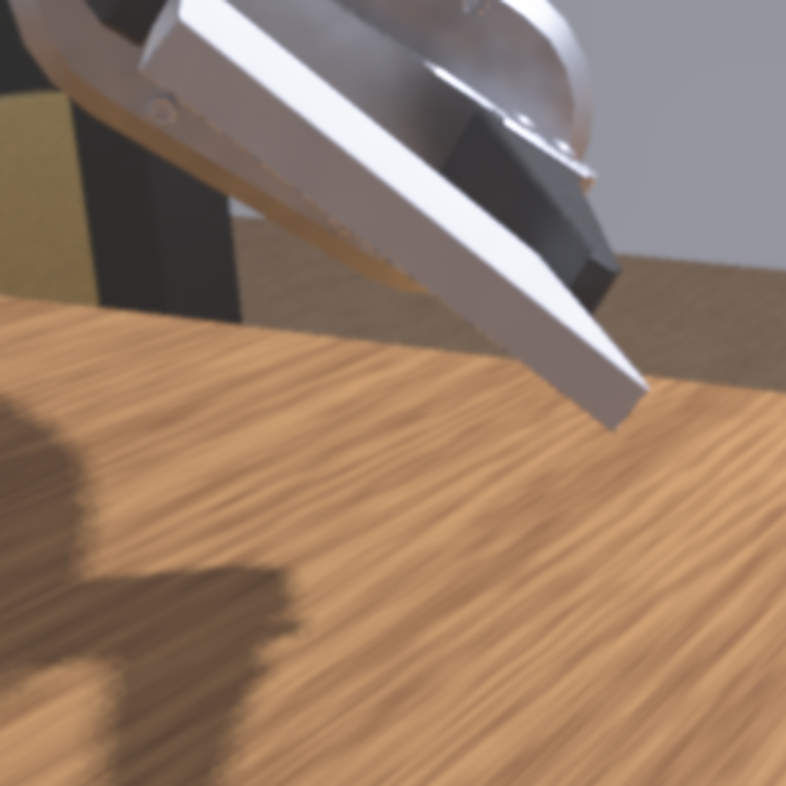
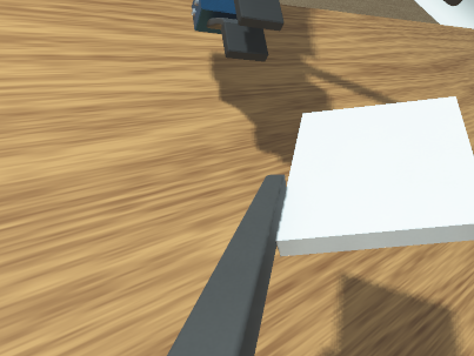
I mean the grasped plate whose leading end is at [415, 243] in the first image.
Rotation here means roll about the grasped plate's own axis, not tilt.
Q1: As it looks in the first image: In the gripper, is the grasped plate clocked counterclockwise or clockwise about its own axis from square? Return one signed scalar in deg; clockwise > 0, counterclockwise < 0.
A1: 7
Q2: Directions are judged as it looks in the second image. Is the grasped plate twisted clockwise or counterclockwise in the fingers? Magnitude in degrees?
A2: 7 deg counterclockwise
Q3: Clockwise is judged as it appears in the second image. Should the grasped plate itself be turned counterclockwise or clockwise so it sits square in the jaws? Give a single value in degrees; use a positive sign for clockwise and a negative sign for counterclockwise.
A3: 7
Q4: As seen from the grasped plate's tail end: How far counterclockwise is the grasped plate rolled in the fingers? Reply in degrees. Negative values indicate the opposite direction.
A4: 7
